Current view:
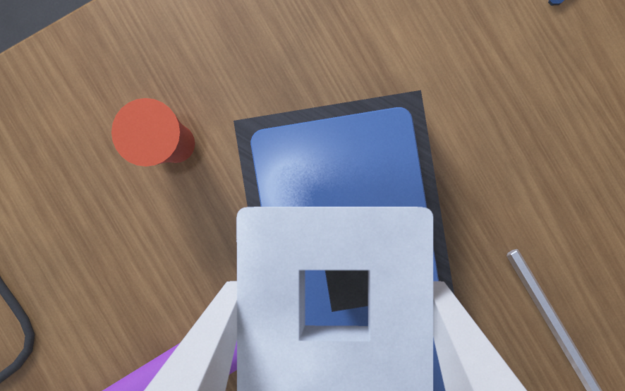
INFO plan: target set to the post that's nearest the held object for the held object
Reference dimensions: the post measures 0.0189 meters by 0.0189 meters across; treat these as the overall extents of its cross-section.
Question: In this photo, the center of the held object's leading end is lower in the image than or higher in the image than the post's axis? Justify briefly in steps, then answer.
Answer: Leading end at (336, 294), post at (356, 277)
Gap along the axis ≈ 4.6 mm
Pushed straight on, it lands at (336, 291)
Its miss has a component of 13.8 px down in the image
Scale that way ≈ 3.15 px/mm
Offset = 13.8 / 3.15 = 4.4 mm
=> Lower

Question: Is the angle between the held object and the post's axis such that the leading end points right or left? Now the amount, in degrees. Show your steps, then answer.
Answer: Leading end at (336, 294)
10 mm back along its center line: (335, 300)
If it were straight, that would be at (336, 299)
The difference has a component of 1.2 px left
At about 3.44 px/mm, that's 1.2 / 3.44 = 0.3 mm
Its tail end leans asin(0.3 / 10) = 2° that way, so its leading end points right
=> 2 degrees right

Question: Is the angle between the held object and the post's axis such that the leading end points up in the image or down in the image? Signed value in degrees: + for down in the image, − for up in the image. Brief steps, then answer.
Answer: Leading end at (336, 294)
10 mm back along its center line: (335, 300)
If it were straight, that would be at (336, 299)
The difference has a component of 0.1 px down in the image
At about 3.45 px/mm, that's 0.1 / 3.45 = 0.0 mm
Its tail end leans asin(0.0 / 10) = 0° that way
=> 0

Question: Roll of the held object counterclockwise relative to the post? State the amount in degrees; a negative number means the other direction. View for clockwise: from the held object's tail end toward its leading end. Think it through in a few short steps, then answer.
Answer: Across its leading end, its midline runs from (249, 293) to (424, 294)
Matched to the post, that would run from (250, 307) to (423, 280)
So it's rolled about 9° clockwise
=> -9

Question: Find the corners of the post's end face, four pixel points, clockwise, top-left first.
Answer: (322, 253), (380, 243), (390, 302), (331, 312)

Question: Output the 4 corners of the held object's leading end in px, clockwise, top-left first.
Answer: (249, 206), (424, 206), (424, 382), (249, 380)

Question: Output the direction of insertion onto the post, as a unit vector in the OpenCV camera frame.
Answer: [0.00, 0.00, 1.00]

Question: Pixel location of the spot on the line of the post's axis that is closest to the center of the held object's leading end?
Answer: (356, 279)

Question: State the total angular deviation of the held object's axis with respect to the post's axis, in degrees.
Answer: 2
